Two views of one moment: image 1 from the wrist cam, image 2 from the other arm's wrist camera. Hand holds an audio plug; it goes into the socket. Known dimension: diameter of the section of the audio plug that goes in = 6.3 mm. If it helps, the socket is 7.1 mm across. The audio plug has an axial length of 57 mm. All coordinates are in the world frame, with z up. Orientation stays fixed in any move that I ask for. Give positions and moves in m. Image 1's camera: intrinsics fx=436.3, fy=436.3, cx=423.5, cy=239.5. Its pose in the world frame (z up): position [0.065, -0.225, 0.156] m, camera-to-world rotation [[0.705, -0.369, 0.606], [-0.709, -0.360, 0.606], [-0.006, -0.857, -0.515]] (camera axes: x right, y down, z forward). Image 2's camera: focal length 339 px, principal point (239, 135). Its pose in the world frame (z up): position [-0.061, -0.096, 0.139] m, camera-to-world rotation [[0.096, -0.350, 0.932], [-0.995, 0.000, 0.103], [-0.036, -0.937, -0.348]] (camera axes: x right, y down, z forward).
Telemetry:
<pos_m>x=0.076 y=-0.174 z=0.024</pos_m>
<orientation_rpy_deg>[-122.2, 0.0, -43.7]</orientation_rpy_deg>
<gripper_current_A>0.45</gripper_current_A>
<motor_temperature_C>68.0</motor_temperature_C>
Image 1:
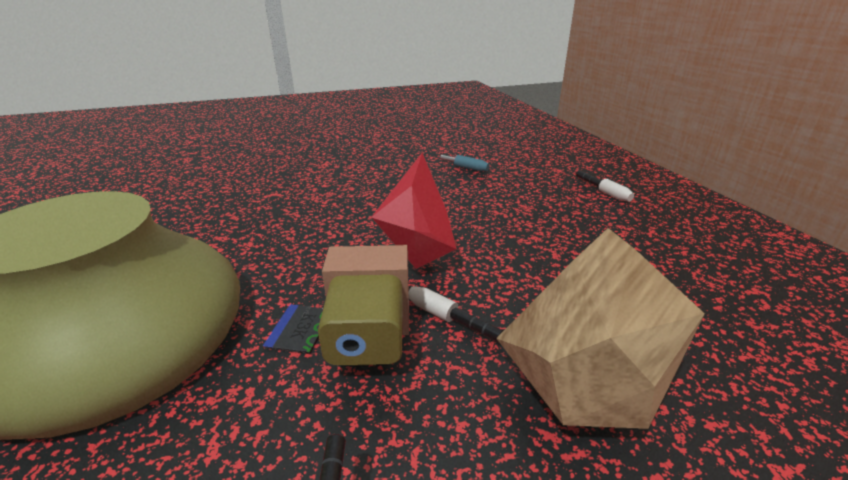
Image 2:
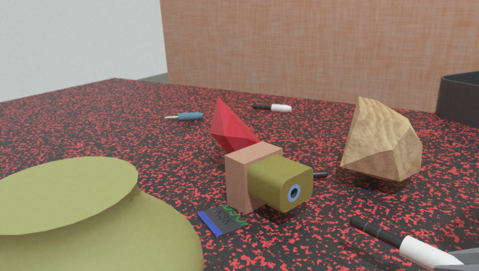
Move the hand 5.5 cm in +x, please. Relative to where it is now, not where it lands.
x=0.055 y=0.000 z=0.000
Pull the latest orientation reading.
[-122.2, 0.0, -43.7]
